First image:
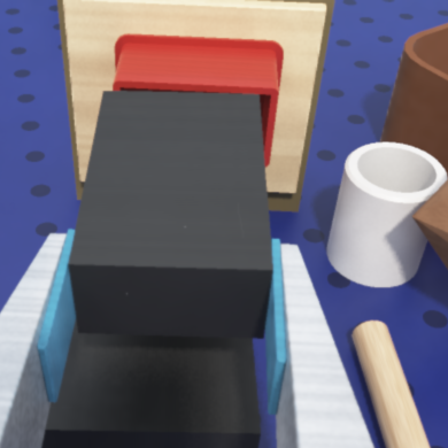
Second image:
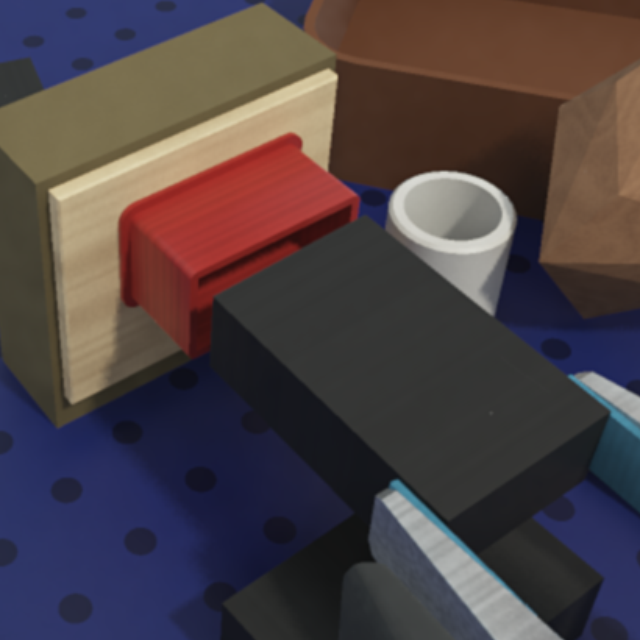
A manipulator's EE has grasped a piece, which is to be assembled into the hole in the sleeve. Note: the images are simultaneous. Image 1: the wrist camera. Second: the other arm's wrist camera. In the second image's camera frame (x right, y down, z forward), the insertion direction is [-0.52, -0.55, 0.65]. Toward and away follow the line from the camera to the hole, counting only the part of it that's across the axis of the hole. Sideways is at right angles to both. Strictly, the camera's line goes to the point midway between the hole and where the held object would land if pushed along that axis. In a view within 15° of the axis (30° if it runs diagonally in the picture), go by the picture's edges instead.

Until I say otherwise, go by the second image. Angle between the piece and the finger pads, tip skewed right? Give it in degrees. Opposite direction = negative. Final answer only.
-2

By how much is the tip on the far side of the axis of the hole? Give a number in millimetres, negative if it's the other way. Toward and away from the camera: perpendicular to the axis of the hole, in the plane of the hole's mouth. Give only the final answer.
-4.9

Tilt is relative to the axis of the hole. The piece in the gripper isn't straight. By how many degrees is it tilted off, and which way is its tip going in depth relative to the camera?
3°, tip toward the camera

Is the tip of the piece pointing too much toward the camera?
Yes

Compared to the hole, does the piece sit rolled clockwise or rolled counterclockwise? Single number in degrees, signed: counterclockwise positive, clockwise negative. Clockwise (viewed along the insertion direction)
1
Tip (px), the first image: (180, 126)
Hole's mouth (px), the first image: (193, 126)
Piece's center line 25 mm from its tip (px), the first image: (176, 195)
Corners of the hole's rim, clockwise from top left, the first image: (119, 87), (271, 94), (263, 162), (122, 155)
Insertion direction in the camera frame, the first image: [0.07, -0.69, 0.72]
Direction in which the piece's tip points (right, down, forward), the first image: [0.04, -0.72, 0.70]
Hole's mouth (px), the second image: (274, 277)
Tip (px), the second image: (287, 289)
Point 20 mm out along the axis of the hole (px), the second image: (345, 341)
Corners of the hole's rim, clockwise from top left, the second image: (198, 278), (352, 203), (343, 276), (196, 351)
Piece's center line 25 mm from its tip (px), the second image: (384, 377)
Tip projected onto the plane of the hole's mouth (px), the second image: (263, 268)
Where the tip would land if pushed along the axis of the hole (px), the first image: (182, 111)
